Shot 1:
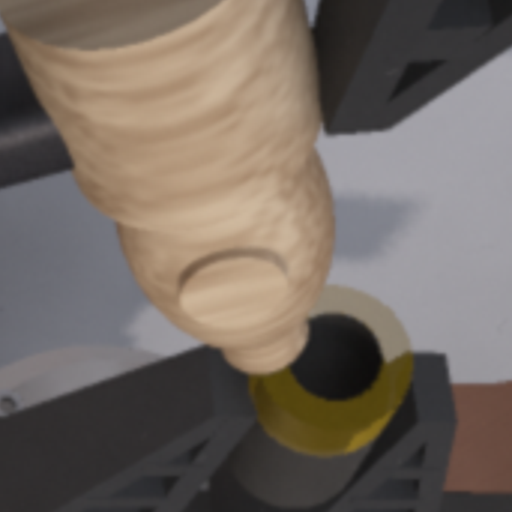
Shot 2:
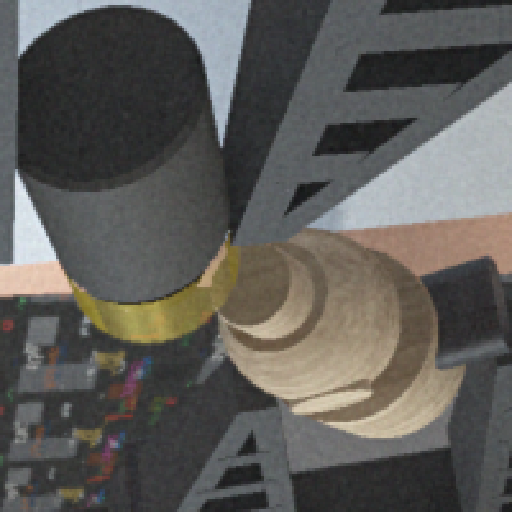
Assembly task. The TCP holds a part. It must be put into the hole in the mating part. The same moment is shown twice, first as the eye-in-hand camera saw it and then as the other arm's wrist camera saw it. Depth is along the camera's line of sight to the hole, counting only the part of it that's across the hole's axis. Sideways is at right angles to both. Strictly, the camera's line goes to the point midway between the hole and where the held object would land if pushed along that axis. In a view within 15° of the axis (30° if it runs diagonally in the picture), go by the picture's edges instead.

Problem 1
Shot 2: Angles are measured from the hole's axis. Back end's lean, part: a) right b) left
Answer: a
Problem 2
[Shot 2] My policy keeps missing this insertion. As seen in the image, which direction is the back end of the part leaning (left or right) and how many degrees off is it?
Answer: Right, 19 degrees
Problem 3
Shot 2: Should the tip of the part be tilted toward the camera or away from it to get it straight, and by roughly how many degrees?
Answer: Away from the camera, 11°
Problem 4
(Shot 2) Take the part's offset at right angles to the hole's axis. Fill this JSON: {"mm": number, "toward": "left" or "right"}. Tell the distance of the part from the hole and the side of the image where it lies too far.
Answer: {"mm": 7.6, "toward": "right"}
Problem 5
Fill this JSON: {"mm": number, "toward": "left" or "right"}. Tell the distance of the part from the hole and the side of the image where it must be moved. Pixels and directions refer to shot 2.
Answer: {"mm": 7.6, "toward": "left"}
